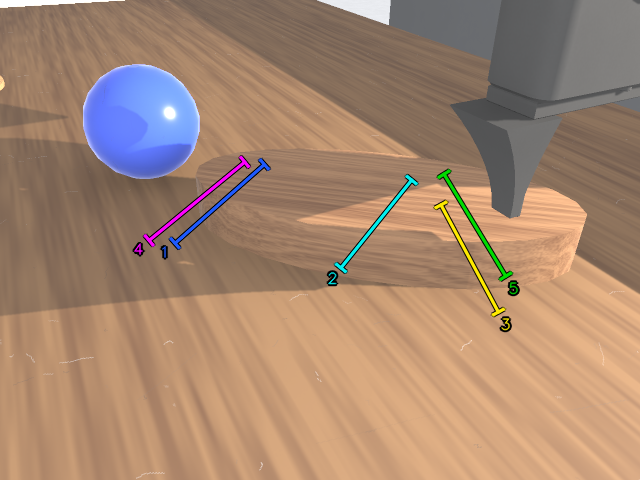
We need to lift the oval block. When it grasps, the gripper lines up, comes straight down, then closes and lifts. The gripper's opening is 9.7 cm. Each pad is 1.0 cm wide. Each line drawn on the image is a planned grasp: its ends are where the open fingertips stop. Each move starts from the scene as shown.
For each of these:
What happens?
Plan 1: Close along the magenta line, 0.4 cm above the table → It slips out as the fingers close.
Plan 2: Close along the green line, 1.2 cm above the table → It's held firmly, and lifts cleanly.
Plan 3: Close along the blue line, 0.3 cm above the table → It slips out of the fingers as they lift.
